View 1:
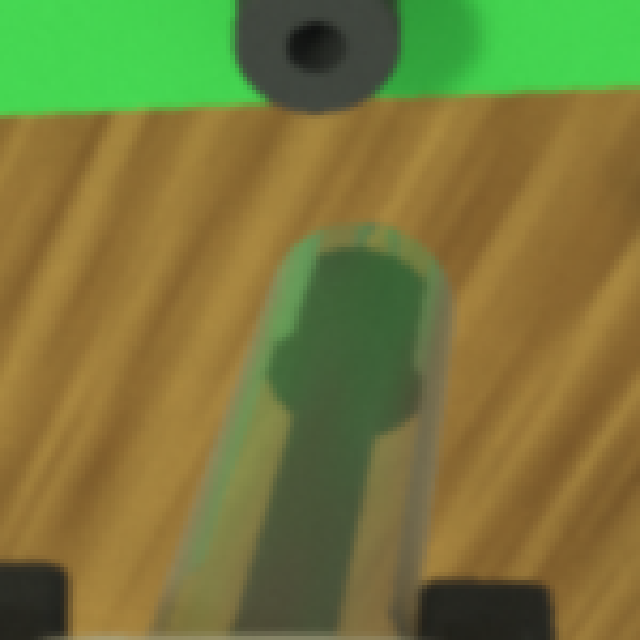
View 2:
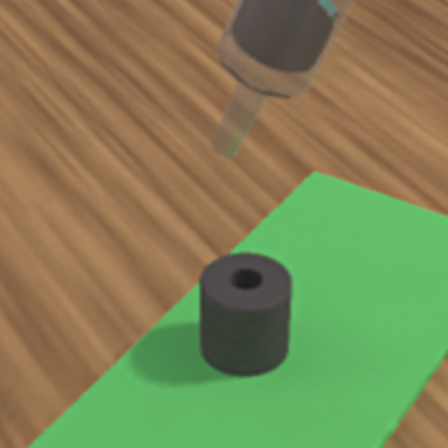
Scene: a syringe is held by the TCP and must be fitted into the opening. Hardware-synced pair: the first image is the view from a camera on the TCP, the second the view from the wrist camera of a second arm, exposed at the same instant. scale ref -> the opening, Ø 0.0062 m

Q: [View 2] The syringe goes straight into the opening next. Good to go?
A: Not yet. Tilt the syringe's back end 20 degrees to the left and 8 degrees away from the viewer, pivoting on its tip. Shift the syringe 4.2 mm to the right and 3.8 mm away from the viewer. Then guide it straight in.
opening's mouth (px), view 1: [316, 47]
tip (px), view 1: [376, 246]
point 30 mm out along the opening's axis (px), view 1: [315, 233]
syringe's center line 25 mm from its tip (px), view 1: [354, 340]
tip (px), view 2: [223, 148]
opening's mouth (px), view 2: [246, 279]
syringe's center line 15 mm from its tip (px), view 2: [257, 79]
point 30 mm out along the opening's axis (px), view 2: [249, 137]
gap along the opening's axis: 30.1 mm
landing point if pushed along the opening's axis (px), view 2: [222, 292]
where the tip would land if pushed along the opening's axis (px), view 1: [372, 58]
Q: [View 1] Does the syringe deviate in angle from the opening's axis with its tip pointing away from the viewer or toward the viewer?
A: away
